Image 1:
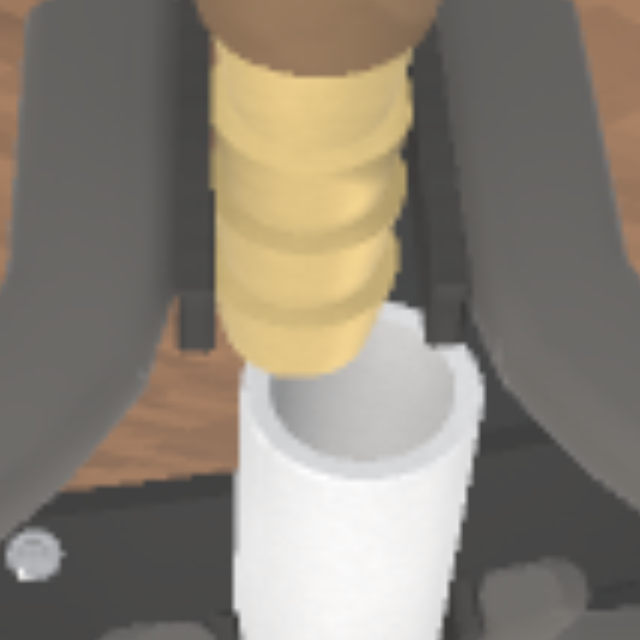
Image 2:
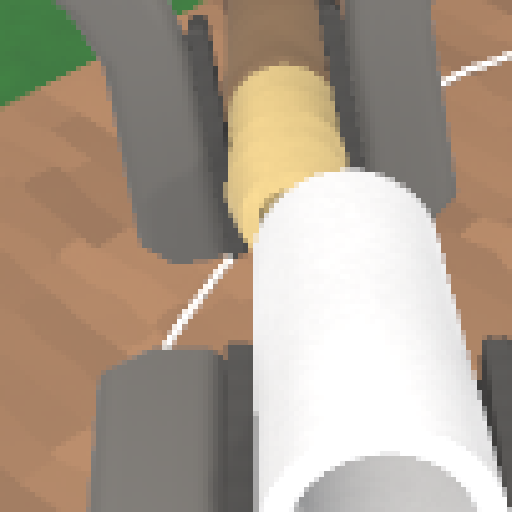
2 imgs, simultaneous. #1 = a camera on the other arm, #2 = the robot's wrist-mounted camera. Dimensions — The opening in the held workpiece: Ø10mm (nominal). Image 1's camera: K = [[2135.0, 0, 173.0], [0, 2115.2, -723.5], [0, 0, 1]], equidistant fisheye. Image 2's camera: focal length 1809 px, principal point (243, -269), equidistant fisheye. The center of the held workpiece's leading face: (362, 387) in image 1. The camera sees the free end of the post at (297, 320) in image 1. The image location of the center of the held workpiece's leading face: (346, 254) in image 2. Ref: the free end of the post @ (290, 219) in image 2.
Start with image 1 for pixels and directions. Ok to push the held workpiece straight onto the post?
No. Shift the held workpiece 3.7 mm to the left and 1.0 mm toward the viewer. Then push it straight on.

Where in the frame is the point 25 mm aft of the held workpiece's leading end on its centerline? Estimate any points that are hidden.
(338, 605)

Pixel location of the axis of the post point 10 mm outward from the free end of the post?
(290, 425)

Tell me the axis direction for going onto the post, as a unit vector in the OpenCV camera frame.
[0.00, -0.91, -0.42]

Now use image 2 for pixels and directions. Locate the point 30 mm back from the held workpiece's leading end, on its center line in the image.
(374, 464)

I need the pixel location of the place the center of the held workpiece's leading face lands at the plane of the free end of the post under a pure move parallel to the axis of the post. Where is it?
(341, 217)

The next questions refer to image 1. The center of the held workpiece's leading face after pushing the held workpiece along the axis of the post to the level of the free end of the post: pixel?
(370, 310)

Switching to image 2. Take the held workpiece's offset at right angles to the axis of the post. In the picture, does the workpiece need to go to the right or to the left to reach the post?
It needs to go to the left.

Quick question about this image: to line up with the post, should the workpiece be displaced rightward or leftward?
It should be displaced leftward.
